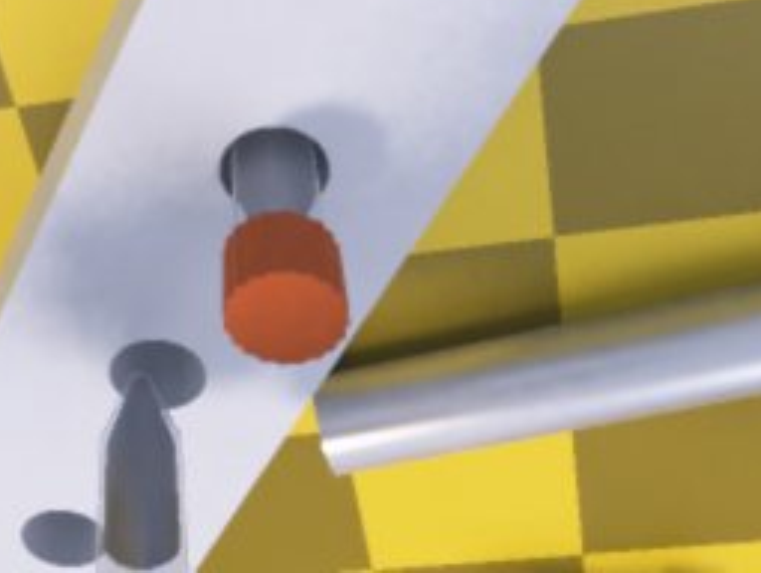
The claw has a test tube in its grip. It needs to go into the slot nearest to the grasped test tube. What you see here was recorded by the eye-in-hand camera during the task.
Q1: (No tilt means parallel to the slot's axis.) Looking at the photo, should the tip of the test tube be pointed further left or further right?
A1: It should be pointed further right.
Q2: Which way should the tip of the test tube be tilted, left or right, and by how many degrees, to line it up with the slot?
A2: Right, 4.7 degrees
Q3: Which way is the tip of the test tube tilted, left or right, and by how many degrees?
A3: Left, 4.7 degrees
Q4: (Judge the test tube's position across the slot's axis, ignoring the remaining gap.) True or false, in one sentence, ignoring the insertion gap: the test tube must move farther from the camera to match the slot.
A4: True, it must move farther from the camera.
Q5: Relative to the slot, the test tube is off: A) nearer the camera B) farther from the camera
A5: A
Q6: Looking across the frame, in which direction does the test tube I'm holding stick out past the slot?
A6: To the left.
